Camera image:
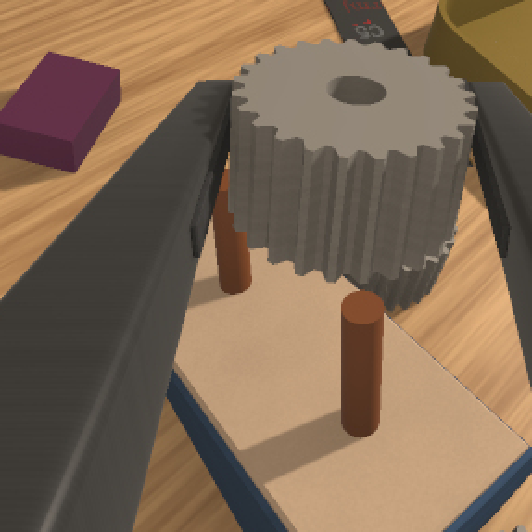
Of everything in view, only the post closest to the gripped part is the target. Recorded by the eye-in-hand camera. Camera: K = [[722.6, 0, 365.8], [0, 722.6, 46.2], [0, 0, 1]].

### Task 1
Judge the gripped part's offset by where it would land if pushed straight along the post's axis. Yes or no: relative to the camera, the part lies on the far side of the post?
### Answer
No
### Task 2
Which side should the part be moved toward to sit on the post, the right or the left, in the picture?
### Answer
right
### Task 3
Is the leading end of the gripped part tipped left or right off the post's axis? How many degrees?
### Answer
5° left
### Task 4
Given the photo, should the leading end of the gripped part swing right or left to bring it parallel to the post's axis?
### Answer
right
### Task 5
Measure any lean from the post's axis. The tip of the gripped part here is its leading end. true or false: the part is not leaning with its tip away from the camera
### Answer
true
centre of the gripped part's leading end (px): (343, 202)
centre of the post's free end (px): (362, 307)
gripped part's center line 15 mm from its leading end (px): (352, 124)
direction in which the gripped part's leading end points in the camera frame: [-0.10, 0.90, 0.41]
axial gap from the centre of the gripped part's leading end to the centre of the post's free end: 33 mm
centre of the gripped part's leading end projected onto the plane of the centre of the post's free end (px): (343, 339)
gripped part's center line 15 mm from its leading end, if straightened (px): (343, 127)
